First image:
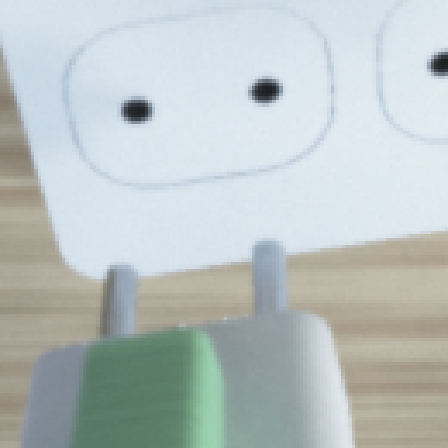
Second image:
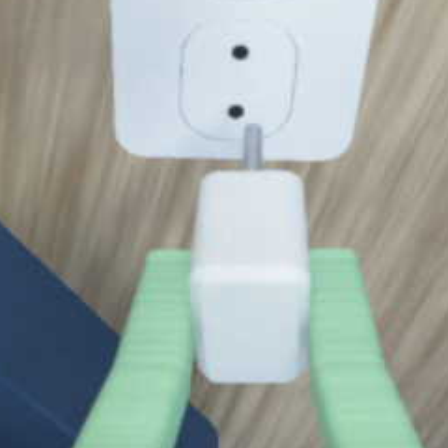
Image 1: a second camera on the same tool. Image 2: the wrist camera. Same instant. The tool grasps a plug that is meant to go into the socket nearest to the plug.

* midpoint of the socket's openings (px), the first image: (201, 101)
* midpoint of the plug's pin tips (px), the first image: (194, 261)
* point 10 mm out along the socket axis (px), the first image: (206, 146)
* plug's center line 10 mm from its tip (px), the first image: (193, 320)
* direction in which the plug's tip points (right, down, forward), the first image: [0.00, -0.52, 0.86]
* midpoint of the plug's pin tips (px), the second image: (254, 159)
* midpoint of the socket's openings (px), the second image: (238, 82)
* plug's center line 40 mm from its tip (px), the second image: (250, 318)
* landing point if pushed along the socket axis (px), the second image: (249, 94)
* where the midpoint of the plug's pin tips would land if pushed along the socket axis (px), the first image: (180, 121)
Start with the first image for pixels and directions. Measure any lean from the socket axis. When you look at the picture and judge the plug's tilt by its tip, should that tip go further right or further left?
The tip should go further left.
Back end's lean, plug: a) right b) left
b
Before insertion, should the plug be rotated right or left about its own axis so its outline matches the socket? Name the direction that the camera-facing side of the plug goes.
right
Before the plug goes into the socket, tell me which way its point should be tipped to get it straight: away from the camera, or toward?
Toward
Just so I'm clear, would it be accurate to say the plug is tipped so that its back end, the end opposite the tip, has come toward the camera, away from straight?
Yes
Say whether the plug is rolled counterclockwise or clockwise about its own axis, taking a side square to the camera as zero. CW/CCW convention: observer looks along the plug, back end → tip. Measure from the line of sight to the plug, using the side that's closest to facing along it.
counterclockwise
